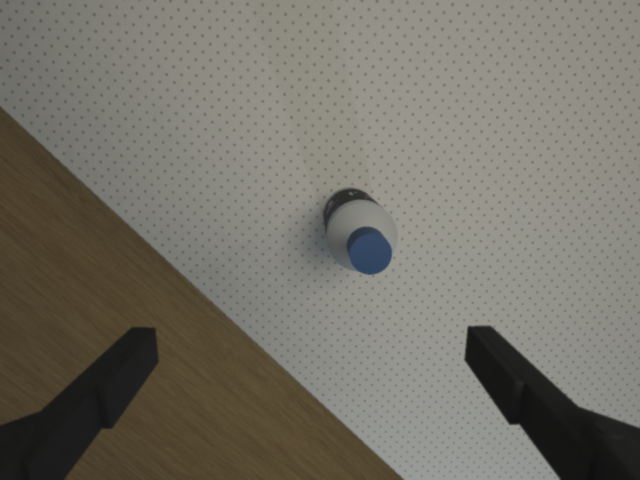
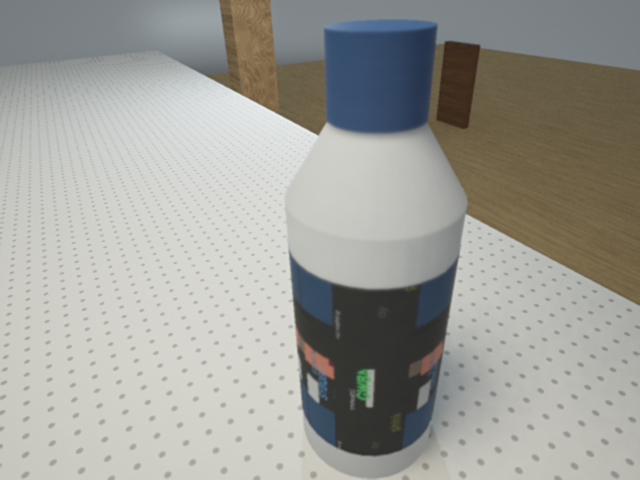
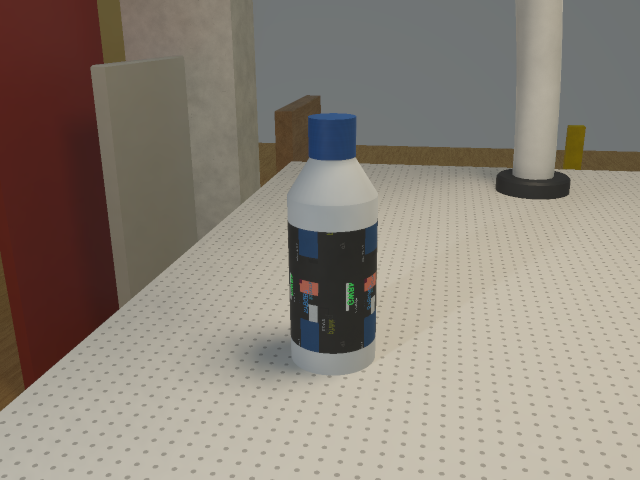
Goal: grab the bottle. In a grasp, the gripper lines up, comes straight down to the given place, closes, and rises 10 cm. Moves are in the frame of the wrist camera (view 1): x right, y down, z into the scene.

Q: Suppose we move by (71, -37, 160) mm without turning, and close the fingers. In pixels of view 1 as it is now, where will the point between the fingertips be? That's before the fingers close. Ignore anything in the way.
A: (417, 233)

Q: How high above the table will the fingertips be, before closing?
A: 129 mm

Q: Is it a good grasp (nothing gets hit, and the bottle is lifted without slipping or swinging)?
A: No.

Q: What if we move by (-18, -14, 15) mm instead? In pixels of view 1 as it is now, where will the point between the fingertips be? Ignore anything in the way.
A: (262, 291)

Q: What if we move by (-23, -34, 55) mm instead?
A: (263, 235)

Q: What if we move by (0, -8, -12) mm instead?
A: (311, 326)

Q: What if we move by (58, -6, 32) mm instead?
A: (463, 308)

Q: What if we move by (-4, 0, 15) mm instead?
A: (301, 332)

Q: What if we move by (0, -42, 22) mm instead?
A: (313, 212)

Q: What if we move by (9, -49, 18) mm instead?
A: (338, 192)
